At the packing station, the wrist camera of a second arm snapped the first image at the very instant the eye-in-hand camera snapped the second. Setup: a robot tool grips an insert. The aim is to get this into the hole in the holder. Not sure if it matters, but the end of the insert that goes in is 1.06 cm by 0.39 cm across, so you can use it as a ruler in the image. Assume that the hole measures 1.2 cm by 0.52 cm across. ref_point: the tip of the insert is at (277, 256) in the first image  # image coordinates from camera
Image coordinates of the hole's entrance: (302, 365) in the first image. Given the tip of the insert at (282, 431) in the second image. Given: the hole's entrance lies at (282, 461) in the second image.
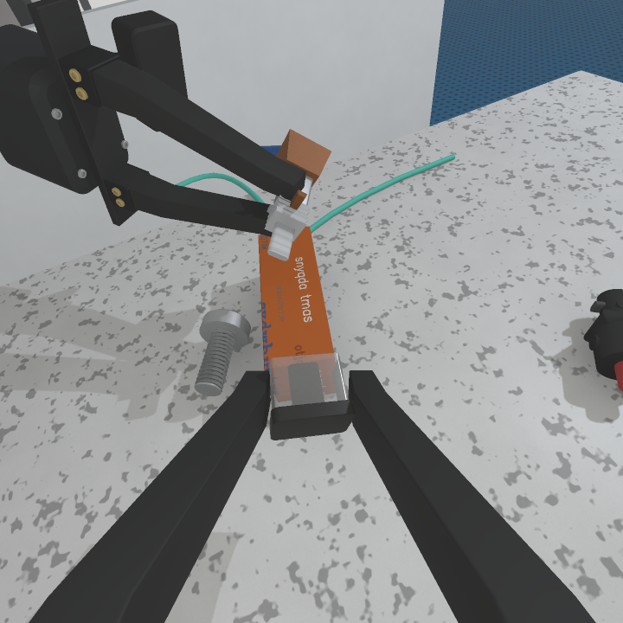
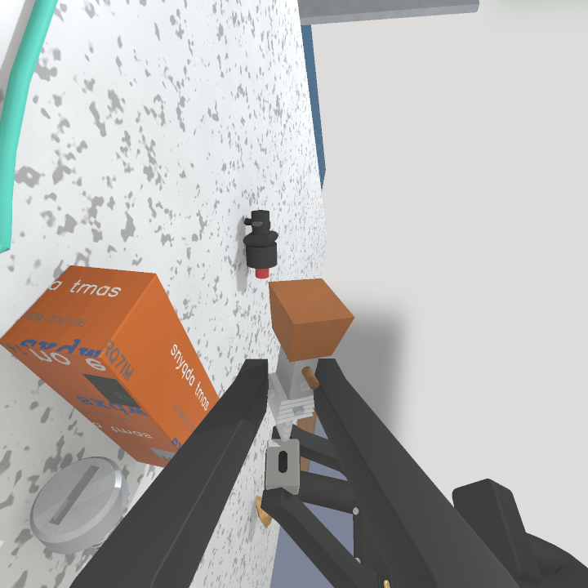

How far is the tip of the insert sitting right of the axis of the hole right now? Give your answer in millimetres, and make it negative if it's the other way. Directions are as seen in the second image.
-0.6
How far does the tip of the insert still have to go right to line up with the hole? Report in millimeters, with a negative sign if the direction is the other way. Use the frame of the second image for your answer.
+0.6
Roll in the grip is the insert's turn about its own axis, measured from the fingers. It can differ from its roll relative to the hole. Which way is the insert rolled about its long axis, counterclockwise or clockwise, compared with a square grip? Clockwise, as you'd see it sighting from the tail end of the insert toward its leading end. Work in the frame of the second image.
Counterclockwise
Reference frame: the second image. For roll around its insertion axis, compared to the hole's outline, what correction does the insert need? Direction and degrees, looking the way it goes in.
Clockwise 20°
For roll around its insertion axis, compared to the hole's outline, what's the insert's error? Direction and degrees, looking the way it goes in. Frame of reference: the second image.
Counterclockwise 20°
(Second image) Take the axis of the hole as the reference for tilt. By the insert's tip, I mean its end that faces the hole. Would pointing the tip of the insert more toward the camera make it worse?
Yes
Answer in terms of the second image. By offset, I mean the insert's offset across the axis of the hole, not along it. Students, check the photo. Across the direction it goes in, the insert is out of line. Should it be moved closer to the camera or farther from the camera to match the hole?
Farther
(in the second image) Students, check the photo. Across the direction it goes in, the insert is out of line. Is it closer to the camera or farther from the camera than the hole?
Closer
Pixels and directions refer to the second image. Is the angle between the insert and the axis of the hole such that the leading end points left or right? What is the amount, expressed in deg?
Left, 7 degrees
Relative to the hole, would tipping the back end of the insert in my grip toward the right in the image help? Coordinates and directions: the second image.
No
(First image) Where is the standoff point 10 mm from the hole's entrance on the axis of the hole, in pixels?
(299, 343)
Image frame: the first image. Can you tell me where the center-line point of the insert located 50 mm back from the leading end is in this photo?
(296, 180)
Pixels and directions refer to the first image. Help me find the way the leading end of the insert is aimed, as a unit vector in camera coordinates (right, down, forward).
[-0.16, 0.87, -0.47]
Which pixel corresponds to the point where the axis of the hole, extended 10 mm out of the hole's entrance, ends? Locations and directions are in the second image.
(283, 456)
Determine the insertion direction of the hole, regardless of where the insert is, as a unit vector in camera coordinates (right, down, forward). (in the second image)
[-0.02, 0.66, 0.75]
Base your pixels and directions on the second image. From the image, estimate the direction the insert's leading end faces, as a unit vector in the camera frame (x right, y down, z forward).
[-0.14, 0.84, 0.52]
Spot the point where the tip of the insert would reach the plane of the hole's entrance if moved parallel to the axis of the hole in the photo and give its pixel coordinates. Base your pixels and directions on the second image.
(281, 468)
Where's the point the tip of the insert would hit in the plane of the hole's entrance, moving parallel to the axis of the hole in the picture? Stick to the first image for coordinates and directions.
(292, 367)
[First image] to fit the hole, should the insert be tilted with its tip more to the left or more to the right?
right
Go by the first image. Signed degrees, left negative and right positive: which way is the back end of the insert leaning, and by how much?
+18°
